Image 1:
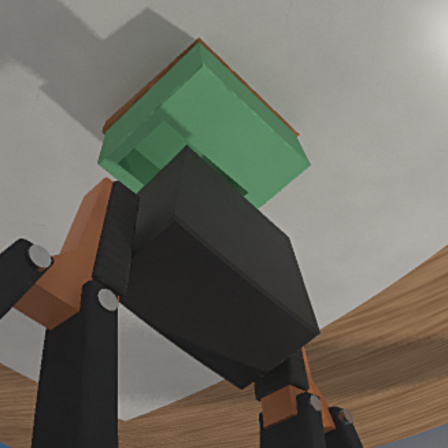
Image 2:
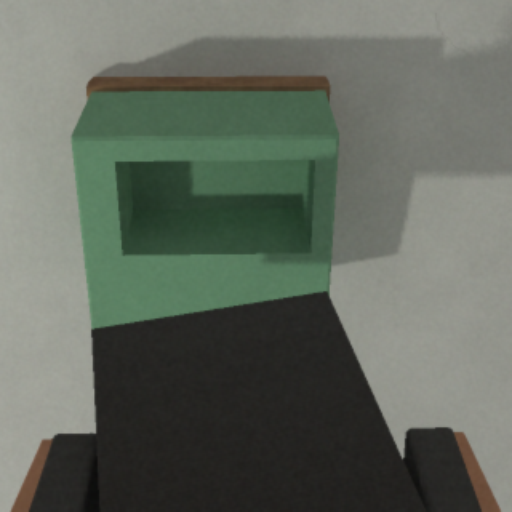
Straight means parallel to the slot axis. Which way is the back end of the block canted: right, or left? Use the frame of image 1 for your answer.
It's canted left.

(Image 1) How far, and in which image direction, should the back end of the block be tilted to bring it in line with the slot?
3.2° to the right

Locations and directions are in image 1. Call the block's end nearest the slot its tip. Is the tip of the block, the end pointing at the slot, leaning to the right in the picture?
Yes

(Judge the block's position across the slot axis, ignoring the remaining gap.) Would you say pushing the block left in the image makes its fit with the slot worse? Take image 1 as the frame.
No

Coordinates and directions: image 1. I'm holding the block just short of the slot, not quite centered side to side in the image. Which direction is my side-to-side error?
Rightward.

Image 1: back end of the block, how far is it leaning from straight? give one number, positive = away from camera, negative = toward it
-12.0°

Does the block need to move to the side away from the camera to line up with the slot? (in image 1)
Yes

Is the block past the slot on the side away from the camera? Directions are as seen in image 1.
No

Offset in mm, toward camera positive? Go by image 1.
7.5 mm
